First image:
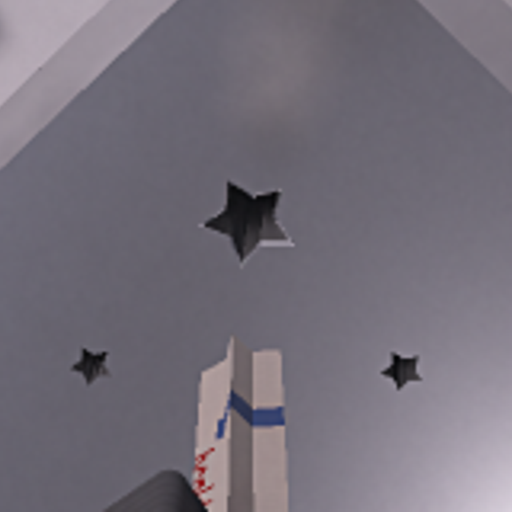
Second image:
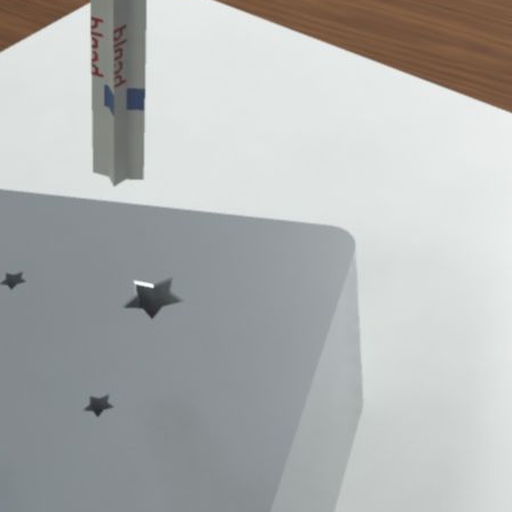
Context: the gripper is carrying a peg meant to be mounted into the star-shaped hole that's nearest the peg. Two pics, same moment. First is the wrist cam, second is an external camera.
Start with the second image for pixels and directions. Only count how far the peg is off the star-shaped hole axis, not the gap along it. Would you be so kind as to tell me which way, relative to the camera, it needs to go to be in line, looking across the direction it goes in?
Away from the camera

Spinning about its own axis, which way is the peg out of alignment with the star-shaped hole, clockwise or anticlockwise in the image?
It's out clockwise.

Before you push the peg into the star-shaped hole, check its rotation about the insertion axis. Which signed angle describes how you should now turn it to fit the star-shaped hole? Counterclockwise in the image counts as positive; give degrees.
+10°

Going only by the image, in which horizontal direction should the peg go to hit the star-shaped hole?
Rightward

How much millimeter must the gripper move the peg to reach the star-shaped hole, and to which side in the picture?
1.2 mm to the right

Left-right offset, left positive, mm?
1.2 mm

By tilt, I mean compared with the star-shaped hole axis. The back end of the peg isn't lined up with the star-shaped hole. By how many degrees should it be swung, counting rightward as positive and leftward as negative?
-9°

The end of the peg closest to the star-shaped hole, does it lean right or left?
It leans left.
